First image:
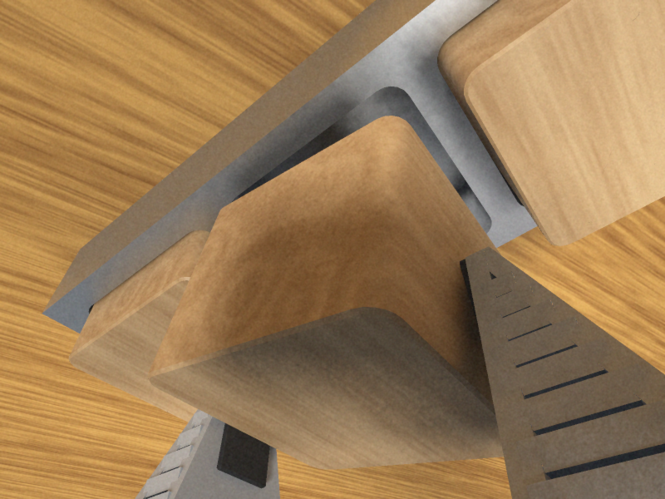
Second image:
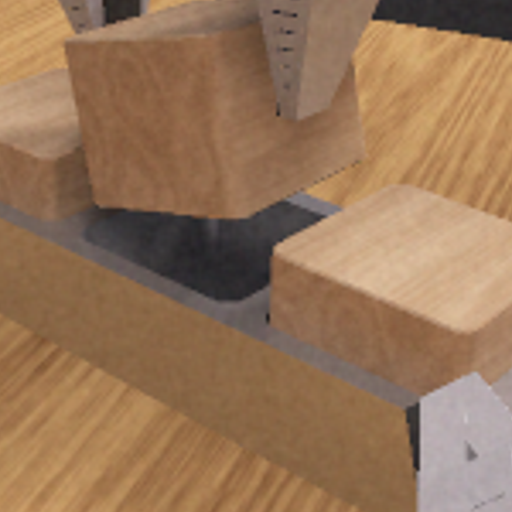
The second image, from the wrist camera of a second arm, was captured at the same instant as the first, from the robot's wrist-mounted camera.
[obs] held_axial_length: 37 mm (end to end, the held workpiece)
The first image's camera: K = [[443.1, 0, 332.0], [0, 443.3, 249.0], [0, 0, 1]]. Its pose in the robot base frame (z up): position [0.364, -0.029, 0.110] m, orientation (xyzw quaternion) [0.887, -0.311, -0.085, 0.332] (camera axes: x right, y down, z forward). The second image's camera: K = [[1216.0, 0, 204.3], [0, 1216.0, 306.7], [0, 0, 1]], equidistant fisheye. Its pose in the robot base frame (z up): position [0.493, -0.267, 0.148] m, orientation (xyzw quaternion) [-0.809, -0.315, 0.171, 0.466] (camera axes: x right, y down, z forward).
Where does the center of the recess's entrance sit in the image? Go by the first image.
(365, 218)

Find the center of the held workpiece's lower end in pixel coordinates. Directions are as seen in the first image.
(362, 240)

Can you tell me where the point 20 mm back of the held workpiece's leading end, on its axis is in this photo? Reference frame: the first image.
(351, 322)

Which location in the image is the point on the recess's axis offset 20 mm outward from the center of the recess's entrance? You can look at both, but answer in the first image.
(376, 278)

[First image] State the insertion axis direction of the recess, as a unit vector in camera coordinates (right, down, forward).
[-0.05, -0.64, 0.77]

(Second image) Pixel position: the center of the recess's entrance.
(219, 232)

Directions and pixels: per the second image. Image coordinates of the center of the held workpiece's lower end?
(231, 180)

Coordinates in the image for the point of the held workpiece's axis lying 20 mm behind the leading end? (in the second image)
(216, 92)

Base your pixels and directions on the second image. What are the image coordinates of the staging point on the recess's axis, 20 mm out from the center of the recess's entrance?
(221, 149)

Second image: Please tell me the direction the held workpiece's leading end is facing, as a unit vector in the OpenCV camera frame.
[0.17, 0.92, 0.35]

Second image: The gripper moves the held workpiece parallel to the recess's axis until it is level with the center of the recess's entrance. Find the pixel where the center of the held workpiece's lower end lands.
(229, 227)

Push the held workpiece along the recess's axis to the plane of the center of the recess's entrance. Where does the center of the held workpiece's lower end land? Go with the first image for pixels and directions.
(356, 209)

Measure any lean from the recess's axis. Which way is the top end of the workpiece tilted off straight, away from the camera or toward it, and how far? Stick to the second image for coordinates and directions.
Away from the camera, 9 degrees

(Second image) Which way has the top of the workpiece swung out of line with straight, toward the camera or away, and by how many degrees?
Away from the camera, 9°

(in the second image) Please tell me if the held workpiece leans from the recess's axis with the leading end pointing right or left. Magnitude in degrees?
11° right

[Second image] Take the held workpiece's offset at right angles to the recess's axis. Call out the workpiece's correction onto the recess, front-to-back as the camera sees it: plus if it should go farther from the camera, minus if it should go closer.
-2.6 mm

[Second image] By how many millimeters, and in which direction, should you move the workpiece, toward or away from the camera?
2.6 mm toward the camera

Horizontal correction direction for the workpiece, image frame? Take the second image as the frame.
left

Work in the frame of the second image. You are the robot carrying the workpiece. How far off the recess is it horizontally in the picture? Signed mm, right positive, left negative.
+2.3 mm

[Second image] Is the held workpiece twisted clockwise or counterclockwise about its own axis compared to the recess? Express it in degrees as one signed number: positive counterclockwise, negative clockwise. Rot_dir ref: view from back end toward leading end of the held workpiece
0

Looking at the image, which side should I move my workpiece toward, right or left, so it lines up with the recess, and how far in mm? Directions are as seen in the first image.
Right, 1.5 mm

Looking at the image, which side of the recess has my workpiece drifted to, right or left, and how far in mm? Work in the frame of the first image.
Left, 1.5 mm
